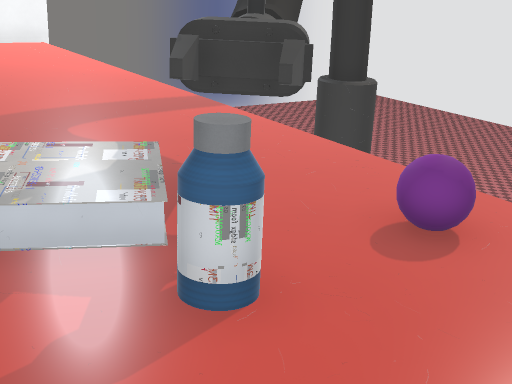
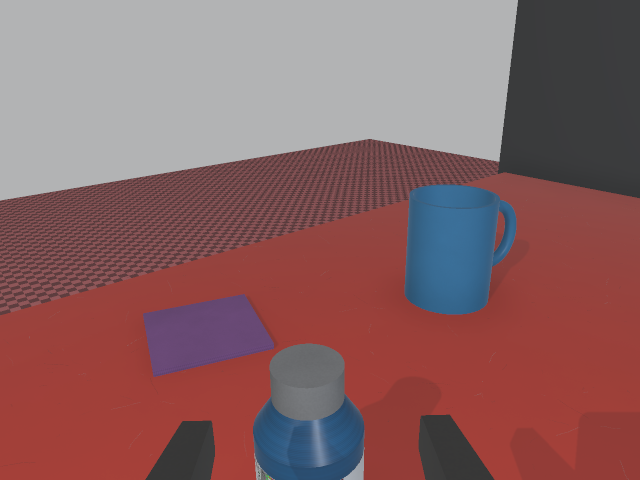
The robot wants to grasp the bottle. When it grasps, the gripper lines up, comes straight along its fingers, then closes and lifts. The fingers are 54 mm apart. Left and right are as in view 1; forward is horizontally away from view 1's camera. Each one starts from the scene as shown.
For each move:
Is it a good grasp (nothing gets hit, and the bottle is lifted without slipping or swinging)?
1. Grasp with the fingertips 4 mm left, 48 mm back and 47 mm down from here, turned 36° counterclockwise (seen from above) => Yes.
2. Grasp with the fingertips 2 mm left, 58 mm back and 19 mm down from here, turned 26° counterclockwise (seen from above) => Yes.
